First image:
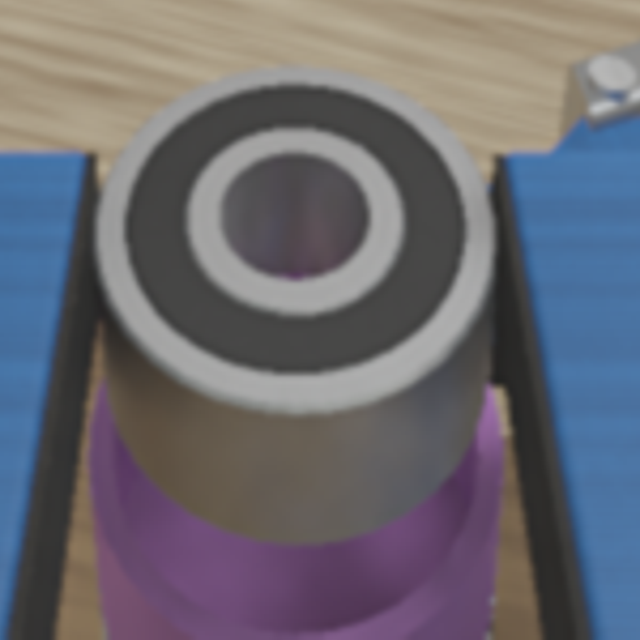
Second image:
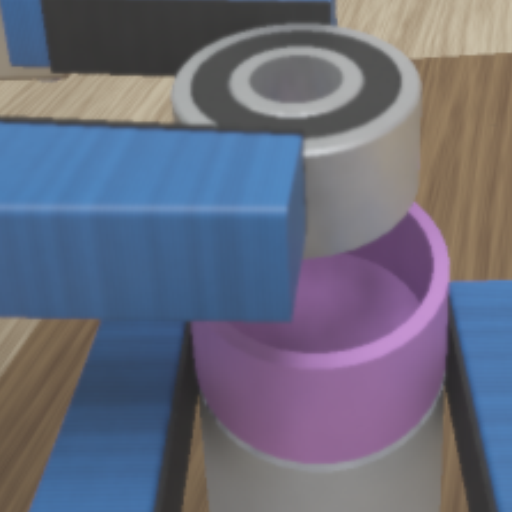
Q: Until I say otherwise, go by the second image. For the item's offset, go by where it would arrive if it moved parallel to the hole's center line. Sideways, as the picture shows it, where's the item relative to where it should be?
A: Too far left
